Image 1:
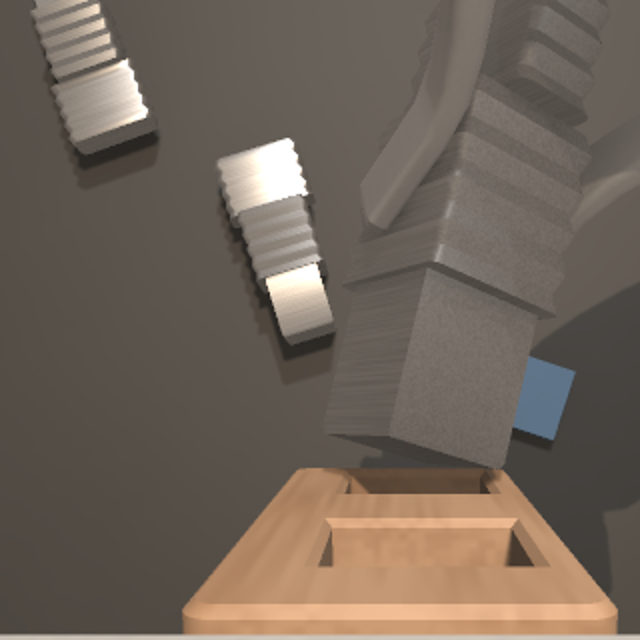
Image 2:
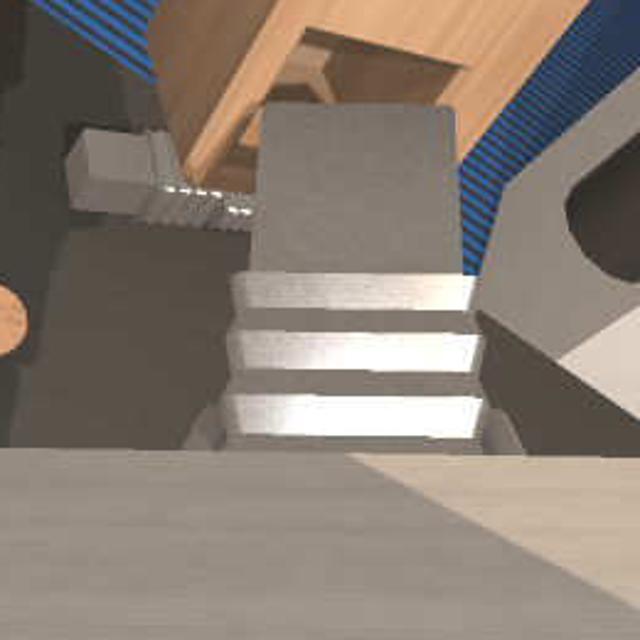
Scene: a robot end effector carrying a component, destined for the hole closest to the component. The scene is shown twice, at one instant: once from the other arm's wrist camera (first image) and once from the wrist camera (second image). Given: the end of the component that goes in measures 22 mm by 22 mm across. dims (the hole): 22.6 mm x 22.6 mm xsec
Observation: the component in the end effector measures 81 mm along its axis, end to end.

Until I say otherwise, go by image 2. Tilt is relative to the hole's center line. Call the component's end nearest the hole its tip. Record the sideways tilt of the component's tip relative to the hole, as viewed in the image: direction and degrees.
Right, 18°
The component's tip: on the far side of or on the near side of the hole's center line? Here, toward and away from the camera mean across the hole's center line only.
Far side
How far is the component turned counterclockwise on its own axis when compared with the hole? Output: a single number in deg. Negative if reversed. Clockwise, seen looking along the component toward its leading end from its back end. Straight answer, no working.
+31
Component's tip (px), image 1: (409, 451)
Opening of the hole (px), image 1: (416, 481)
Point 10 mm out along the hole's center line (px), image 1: (417, 419)
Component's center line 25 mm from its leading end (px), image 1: (444, 304)
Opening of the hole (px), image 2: (344, 121)
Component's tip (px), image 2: (357, 158)
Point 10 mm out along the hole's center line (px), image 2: (368, 180)
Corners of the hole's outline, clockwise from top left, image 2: (309, 34), (464, 72), (373, 194), (225, 170)
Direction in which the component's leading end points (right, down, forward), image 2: [0.02, -0.83, 0.56]
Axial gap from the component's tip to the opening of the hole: 5 mm
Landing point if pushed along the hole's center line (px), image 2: (346, 132)
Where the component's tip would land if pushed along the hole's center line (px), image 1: (409, 479)
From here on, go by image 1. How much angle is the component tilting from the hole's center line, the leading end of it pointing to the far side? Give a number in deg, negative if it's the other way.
-13
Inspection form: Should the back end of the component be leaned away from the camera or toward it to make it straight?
The back end should be leaned 13° toward the camera.
